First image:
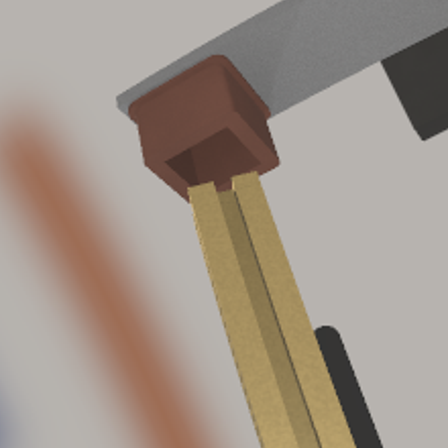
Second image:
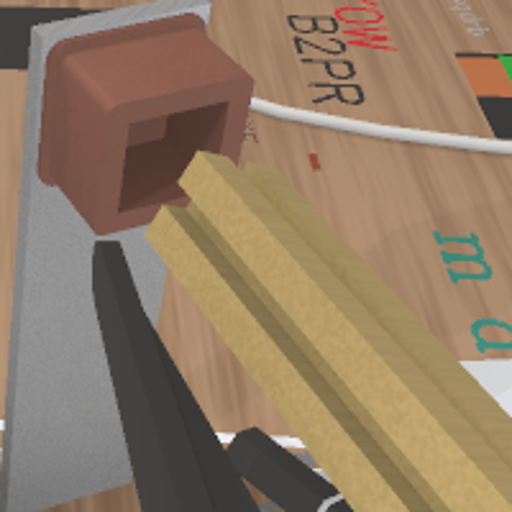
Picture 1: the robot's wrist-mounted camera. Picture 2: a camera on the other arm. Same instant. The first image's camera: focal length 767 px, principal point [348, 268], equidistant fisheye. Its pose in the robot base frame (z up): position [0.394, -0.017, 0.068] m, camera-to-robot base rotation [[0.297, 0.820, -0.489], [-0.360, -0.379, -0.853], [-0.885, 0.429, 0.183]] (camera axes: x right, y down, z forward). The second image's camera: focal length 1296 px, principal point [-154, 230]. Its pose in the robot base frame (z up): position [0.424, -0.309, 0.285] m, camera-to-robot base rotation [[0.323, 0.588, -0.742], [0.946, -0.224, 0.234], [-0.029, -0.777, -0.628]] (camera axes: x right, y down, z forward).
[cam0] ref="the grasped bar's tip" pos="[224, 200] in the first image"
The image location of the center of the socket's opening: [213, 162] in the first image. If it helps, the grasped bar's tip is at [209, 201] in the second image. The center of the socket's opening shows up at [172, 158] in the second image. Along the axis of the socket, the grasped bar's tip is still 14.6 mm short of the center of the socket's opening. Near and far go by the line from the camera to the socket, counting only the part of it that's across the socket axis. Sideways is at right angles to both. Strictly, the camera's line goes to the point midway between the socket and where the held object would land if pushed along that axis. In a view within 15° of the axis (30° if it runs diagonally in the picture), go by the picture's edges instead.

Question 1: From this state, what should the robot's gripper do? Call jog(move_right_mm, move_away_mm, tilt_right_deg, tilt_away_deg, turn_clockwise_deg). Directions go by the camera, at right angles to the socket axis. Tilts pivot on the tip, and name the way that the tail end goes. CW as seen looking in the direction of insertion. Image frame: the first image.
jog(-0.3, -0.3, -2, -1, -25)
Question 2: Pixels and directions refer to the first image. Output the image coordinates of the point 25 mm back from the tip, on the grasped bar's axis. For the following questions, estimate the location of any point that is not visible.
[247, 271]
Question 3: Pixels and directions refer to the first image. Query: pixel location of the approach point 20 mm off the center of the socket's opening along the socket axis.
[227, 214]
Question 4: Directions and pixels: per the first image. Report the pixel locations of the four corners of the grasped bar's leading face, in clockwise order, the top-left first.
[187, 188], [256, 171], [259, 212], [195, 228]
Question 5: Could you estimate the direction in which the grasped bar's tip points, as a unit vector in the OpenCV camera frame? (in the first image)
[-0.33, -0.82, 0.47]
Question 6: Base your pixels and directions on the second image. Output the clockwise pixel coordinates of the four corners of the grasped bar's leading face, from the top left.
[198, 150], [276, 167], [220, 248], [143, 234]
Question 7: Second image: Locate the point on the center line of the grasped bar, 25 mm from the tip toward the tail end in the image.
[281, 285]
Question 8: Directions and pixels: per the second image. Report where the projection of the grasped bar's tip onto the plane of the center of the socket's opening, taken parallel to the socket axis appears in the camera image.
[170, 159]
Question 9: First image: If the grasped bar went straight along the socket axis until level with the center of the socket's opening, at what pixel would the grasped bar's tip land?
[215, 163]
